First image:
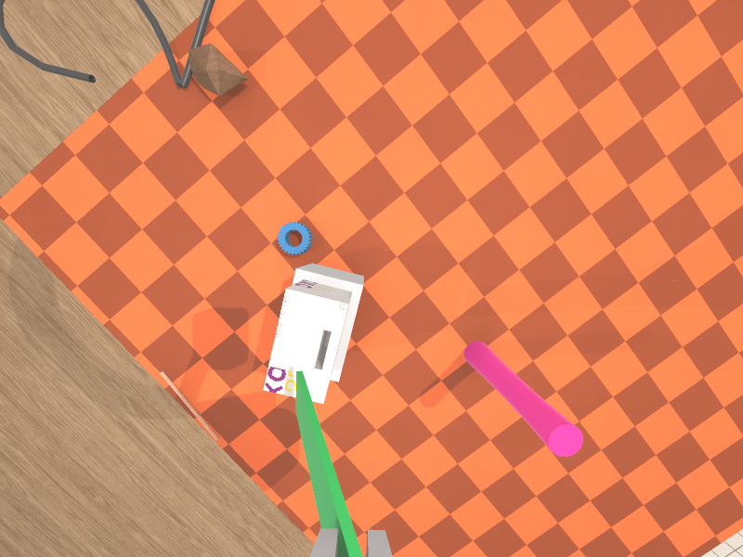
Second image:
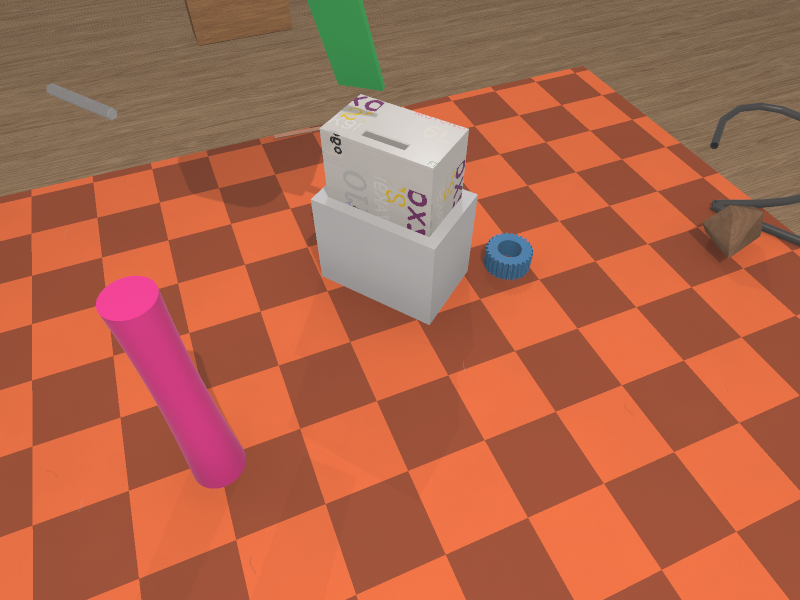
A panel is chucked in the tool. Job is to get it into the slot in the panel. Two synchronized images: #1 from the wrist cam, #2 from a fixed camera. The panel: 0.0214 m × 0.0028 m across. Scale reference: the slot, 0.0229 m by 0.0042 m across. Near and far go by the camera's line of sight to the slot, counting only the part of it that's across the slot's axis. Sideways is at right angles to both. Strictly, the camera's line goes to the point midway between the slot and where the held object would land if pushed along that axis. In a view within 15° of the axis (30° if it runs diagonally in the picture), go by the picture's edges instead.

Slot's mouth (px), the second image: (384, 139)
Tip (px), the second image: (361, 85)
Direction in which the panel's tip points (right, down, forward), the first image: [-0.38, -0.17, 0.91]
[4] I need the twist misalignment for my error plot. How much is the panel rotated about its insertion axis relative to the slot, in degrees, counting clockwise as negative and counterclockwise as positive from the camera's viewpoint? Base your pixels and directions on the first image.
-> 11°
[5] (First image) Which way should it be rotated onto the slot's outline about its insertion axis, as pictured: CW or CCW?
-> CW
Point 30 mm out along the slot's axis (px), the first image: (312, 375)
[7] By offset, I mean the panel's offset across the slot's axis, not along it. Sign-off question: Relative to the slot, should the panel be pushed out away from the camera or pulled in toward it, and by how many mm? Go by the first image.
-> In toward the camera, 15.6 mm
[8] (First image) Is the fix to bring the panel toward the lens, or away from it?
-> Toward the lens, 15.6 mm.
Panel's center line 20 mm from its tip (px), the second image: (350, 51)
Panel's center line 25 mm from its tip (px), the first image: (307, 423)
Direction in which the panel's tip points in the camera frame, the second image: [0.16, 0.35, 0.92]
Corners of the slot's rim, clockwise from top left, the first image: (323, 330), (331, 332), (321, 370), (314, 368)
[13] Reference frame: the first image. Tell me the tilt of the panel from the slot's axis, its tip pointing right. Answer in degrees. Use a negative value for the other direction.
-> -21
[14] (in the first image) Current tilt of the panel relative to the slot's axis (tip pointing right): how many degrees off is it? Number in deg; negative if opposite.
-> -21
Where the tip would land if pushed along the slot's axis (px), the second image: (363, 124)
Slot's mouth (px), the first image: (322, 350)
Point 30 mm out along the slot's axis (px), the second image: (383, 76)
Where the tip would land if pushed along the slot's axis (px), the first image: (307, 373)
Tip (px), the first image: (298, 391)
